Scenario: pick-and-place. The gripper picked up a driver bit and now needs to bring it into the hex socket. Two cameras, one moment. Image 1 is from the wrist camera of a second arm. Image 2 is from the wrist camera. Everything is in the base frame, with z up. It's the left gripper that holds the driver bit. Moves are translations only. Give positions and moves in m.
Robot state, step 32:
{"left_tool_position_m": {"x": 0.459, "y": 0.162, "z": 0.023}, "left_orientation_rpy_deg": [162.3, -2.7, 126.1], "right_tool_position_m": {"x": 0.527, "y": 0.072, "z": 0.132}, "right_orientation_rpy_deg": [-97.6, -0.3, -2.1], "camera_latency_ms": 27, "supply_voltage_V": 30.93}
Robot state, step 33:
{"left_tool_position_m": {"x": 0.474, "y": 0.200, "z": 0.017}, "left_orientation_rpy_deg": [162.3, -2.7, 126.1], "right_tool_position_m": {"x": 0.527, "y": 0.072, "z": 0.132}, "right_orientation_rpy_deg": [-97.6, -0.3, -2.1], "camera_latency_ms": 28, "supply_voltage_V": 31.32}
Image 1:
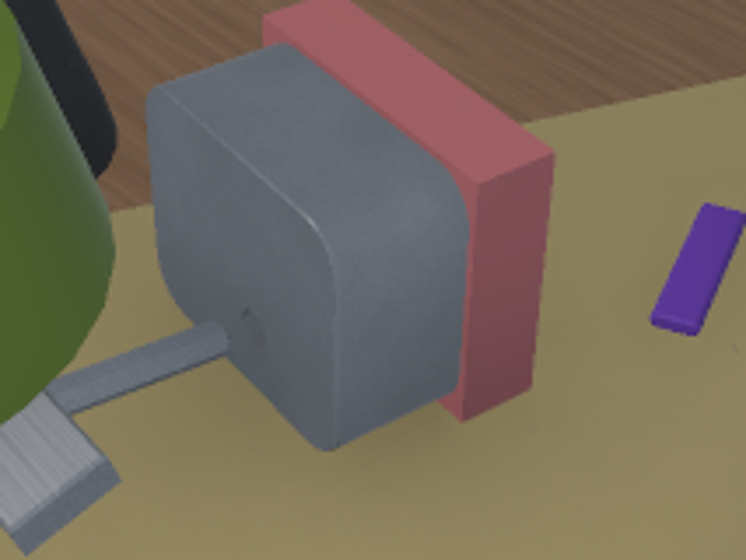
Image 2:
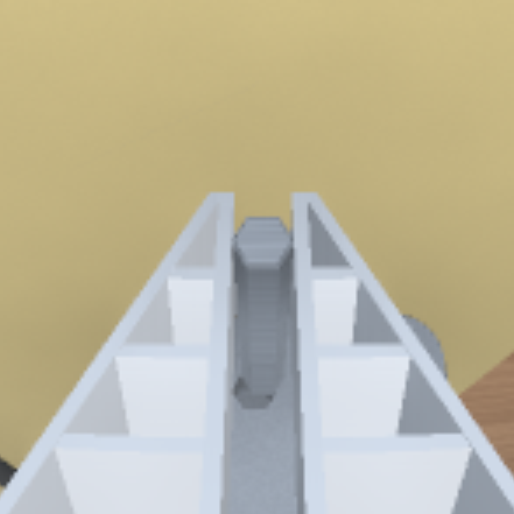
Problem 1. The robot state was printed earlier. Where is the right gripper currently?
{"x": 0.527, "y": 0.072, "z": 0.132}
